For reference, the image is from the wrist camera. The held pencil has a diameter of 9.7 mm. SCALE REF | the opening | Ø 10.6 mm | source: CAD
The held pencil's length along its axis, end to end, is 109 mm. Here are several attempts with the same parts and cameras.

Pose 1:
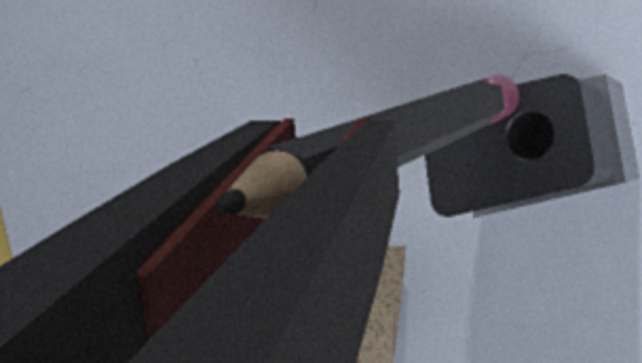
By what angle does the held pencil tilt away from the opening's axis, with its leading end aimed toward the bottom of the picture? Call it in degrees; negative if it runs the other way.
-9
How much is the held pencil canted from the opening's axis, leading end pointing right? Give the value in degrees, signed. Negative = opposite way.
3

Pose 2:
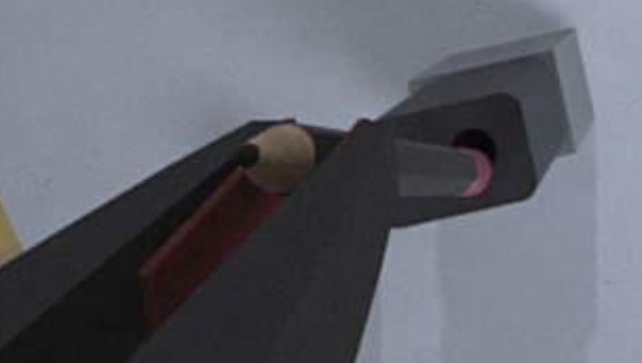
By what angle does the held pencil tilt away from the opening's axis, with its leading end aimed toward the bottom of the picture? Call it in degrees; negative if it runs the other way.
18
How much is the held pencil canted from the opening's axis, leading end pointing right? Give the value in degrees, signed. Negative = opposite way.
0

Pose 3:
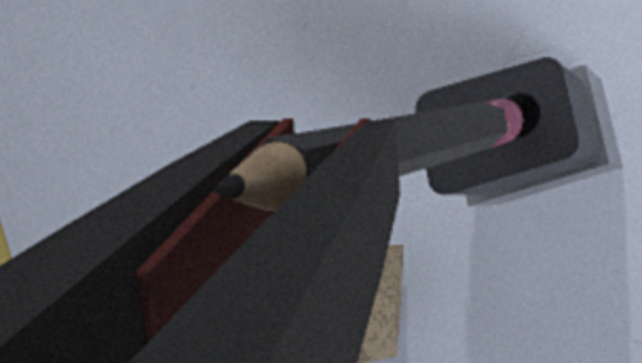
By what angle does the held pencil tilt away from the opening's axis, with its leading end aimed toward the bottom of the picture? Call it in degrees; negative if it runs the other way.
-8
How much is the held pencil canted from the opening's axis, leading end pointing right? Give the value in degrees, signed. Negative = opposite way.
4

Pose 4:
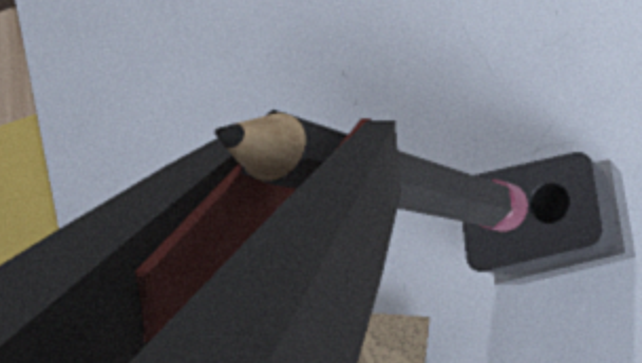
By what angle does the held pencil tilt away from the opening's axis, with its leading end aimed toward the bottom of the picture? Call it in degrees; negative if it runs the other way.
0
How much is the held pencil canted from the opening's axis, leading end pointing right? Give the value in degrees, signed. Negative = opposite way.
6
